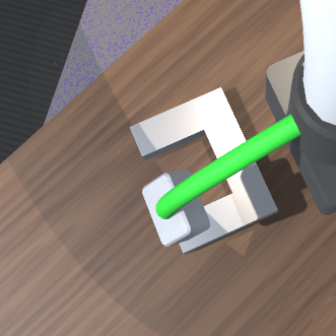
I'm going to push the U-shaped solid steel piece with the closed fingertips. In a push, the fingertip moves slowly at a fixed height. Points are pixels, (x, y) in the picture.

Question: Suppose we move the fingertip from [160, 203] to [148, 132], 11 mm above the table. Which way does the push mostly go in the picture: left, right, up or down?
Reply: up

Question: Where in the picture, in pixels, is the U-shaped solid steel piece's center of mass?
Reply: [211, 166]

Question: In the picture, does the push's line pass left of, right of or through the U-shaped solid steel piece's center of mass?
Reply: Left of it

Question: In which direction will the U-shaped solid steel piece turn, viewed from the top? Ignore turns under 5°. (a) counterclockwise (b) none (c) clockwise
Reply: c
